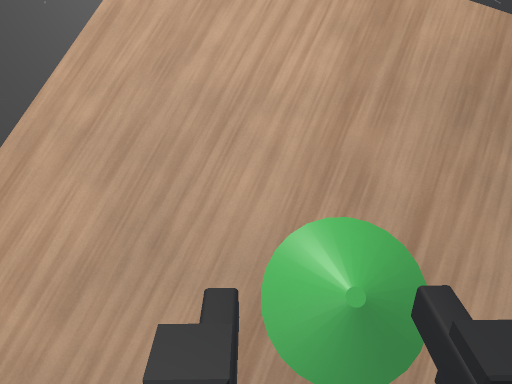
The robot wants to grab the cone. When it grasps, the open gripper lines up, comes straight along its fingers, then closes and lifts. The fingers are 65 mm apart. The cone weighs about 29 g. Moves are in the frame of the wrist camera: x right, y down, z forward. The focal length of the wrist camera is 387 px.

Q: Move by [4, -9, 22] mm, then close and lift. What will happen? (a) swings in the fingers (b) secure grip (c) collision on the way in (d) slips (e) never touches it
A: c

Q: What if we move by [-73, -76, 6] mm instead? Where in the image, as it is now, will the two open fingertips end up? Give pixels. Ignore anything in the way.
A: [52, 102] and [219, 101]
